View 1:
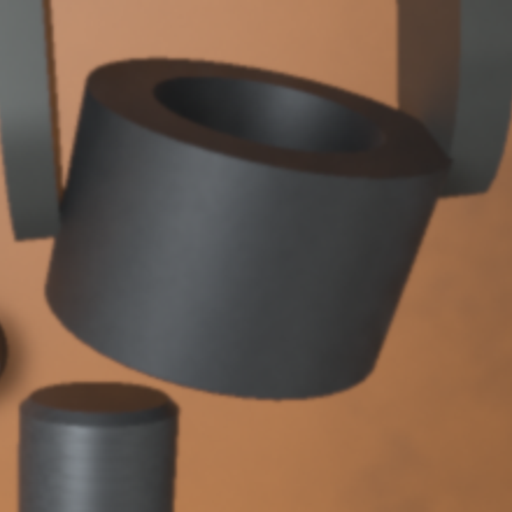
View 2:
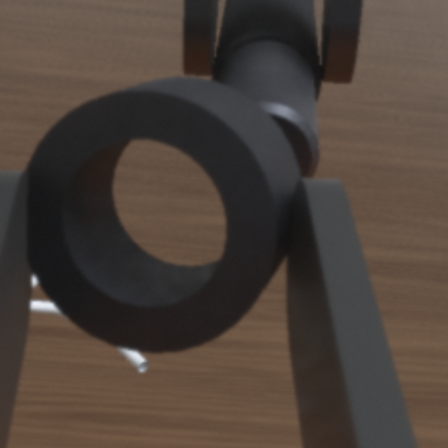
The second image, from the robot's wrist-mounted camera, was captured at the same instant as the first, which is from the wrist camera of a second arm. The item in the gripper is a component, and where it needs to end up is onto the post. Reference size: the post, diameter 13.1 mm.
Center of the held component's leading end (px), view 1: x=208, y=320
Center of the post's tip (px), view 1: x=98, y=396
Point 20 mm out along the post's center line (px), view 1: x=107, y=134
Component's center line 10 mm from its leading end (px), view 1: x=242, y=199
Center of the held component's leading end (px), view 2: x=184, y=193
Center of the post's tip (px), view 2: x=262, y=157
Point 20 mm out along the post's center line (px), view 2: x=258, y=236
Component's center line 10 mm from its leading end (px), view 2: x=159, y=210
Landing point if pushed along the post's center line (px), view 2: x=188, y=173
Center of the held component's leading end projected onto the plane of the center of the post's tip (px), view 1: x=204, y=389
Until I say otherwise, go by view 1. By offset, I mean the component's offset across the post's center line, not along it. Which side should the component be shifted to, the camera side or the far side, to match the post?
The camera side, 3.1 mm.
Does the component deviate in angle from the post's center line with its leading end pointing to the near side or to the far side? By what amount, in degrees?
Far side, 13 deg
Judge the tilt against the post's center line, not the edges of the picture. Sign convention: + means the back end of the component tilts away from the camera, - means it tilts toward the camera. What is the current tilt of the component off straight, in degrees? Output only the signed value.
-13
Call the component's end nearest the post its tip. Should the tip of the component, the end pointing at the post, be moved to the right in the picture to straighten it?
Yes
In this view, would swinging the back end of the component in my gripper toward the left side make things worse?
No
